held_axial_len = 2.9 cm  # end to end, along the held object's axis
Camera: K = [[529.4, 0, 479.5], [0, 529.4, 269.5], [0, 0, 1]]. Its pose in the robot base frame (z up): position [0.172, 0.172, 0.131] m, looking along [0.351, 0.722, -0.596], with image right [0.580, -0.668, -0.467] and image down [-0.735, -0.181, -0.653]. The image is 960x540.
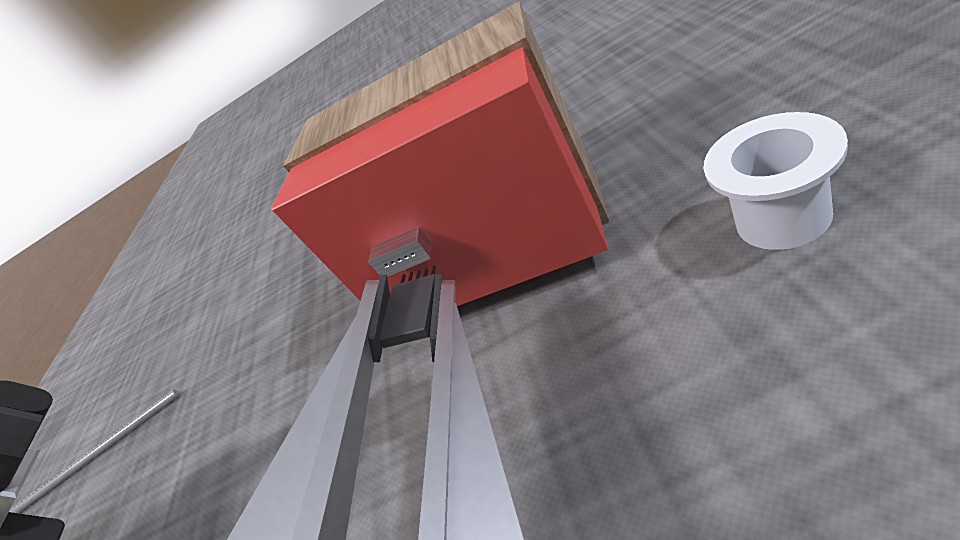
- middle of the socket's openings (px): (399, 260)
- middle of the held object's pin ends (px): (419, 270)
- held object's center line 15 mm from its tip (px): (411, 302)
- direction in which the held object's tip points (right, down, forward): [0.05, -0.61, 0.79]
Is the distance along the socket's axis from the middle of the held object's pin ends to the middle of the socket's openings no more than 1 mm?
no
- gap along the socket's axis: 9 mm
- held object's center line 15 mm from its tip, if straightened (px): (414, 306)
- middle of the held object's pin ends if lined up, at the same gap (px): (395, 280)
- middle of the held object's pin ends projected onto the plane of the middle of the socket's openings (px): (421, 250)
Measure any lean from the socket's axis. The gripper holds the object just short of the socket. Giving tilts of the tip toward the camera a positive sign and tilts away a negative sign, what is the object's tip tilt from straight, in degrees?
-4°
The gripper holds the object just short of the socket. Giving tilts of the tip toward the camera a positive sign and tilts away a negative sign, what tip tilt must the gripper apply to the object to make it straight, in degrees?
+4°
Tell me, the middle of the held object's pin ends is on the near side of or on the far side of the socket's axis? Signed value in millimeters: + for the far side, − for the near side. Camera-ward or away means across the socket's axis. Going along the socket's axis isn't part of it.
-5
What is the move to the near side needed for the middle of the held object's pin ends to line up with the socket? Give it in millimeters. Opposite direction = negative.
-5
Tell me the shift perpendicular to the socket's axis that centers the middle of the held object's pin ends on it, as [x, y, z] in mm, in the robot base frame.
[-5.6, 6.5, 0.1]
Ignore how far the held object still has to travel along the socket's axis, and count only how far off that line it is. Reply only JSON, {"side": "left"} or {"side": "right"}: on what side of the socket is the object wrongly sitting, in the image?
{"side": "right"}
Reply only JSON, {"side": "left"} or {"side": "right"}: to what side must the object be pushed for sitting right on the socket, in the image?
{"side": "left"}
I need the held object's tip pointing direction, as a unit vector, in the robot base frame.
[0.75, 0.65, -0.10]
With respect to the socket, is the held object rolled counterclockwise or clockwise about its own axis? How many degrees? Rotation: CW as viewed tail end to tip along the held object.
7° clockwise
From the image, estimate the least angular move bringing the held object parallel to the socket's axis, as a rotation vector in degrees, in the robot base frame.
[4, -4, 0]
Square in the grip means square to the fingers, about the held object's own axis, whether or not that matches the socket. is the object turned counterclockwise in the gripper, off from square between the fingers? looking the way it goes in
yes
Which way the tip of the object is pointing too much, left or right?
It points too much to the right.
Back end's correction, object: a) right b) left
a
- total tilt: 6°
